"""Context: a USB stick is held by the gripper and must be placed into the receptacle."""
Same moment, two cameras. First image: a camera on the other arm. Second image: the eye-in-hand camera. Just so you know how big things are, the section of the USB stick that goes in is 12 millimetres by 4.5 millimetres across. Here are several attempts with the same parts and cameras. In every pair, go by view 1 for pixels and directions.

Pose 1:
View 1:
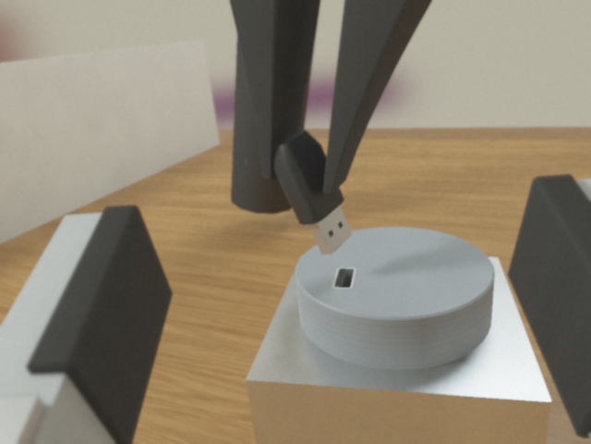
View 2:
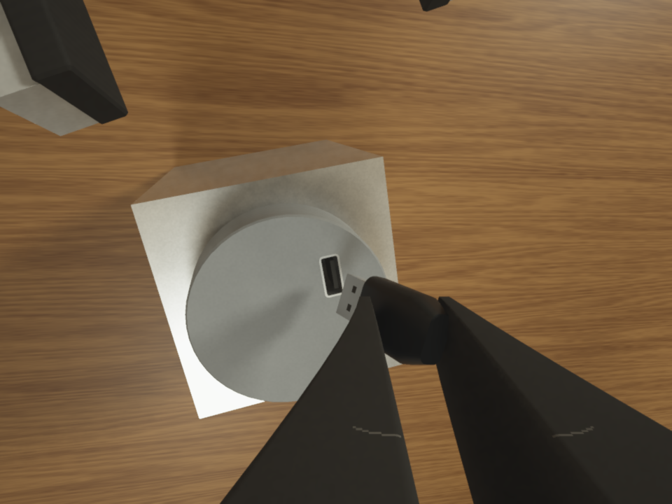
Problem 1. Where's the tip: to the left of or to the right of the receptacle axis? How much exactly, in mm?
1.6 mm left
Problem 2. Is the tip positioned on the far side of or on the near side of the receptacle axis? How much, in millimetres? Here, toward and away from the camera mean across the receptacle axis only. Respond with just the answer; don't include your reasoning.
2.6 mm to the far side
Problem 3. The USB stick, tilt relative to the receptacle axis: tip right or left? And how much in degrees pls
19 degrees right
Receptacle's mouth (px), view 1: (344, 277)
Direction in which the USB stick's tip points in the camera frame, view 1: [0.41, 0.86, 0.30]
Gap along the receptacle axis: 10.6 mm

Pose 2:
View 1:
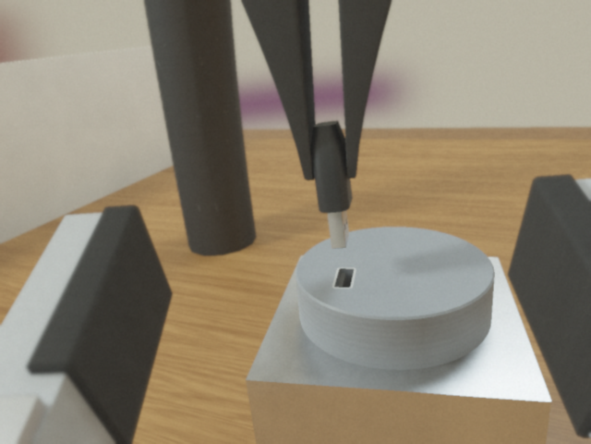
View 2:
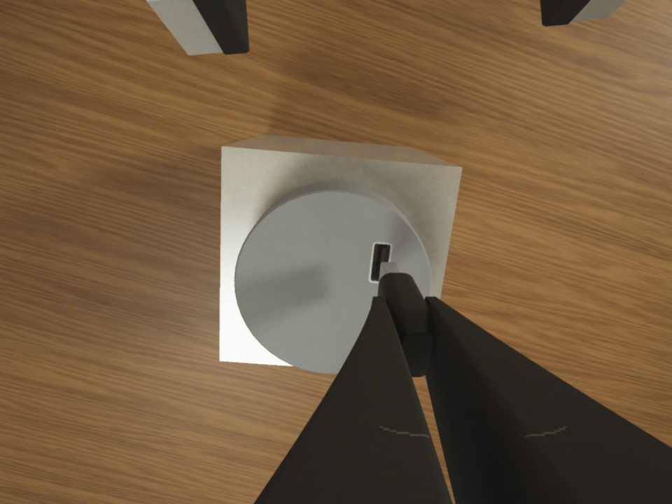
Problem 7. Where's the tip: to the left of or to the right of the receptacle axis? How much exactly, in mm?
0.5 mm left
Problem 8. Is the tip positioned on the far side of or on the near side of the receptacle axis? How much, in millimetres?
1.4 mm to the far side
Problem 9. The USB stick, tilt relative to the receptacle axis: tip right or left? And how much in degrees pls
3 degrees right
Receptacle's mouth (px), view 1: (344, 277)
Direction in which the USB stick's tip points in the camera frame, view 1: [0.14, 0.95, 0.28]
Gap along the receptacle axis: 12.1 mm

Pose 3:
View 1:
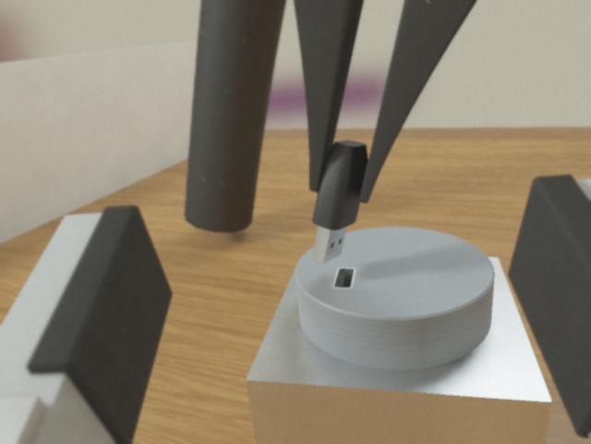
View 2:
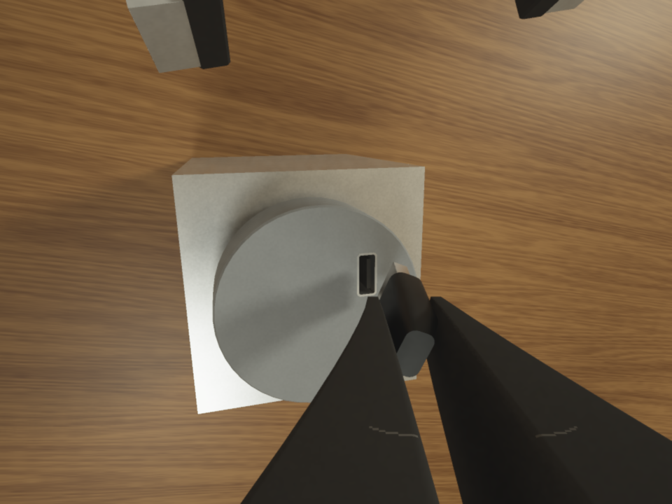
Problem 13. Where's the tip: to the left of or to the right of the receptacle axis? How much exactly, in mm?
5.3 mm left
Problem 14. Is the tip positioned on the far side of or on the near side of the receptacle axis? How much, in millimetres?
1.2 mm to the far side
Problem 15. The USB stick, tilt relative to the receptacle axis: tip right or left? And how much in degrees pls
15 degrees left
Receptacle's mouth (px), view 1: (344, 277)
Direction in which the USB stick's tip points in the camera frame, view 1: [-0.17, 0.93, 0.32]
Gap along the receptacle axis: 7.2 mm

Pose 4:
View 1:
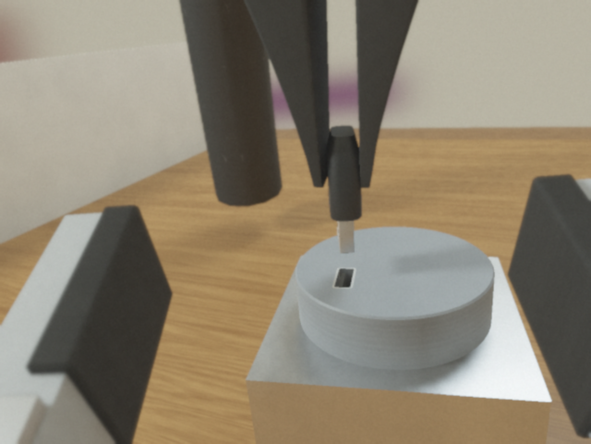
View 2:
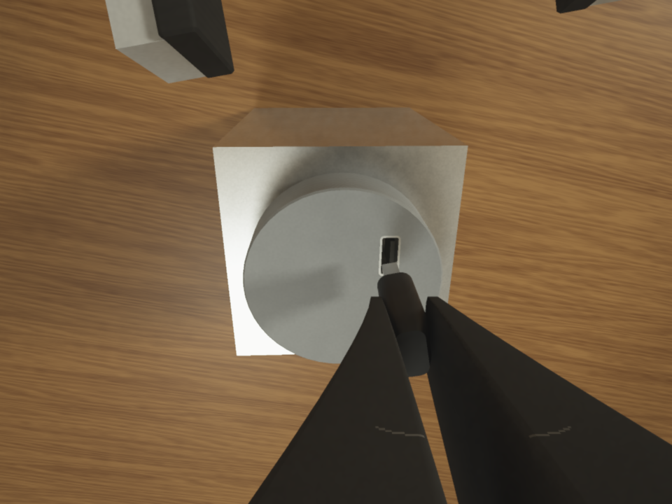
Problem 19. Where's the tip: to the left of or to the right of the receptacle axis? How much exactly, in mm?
1.1 mm right
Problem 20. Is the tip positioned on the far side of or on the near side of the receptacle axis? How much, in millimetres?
3.2 mm to the far side
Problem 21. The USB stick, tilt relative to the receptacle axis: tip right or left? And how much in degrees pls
2 degrees left
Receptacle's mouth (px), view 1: (344, 277)
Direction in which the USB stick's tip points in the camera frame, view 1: [0.07, 0.90, 0.44]
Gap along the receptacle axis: 10.4 mm

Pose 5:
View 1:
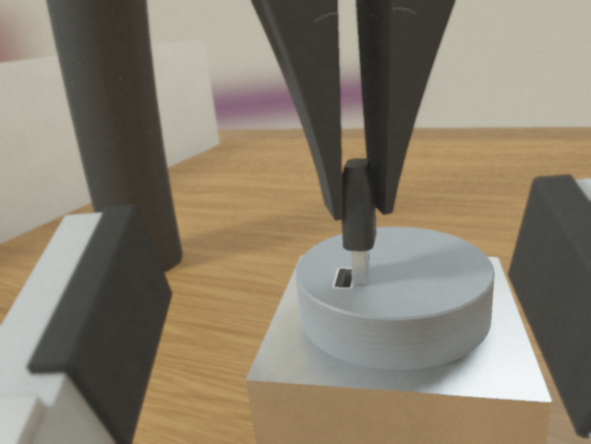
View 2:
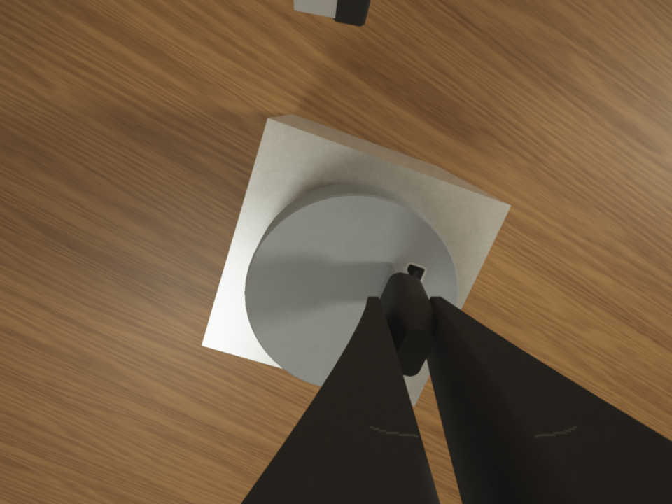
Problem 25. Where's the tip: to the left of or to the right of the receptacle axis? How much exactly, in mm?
5.5 mm right
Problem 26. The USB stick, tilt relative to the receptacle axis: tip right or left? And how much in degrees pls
0 degrees
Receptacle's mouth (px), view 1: (344, 277)
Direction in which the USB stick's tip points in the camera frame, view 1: [0.09, 0.94, 0.33]
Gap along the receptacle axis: 0.4 mm
